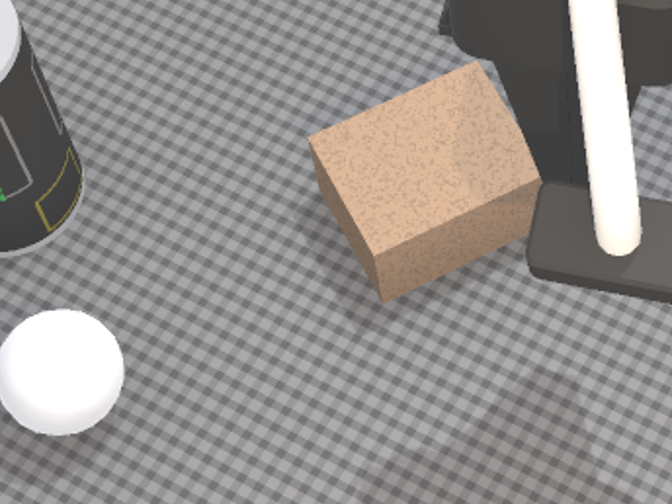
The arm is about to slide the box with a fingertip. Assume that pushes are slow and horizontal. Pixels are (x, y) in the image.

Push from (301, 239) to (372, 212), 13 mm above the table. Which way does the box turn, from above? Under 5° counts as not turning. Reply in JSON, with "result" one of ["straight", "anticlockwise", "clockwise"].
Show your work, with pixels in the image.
In the image, it goes mostly right.
The center of mass is at (430, 181). Projected to the push's height, it's at (431, 191).
The push's line passes through the center of mass.
Pushing right, through the center of mass, slides it with almost no turn.
Answer: {"result": "straight"}
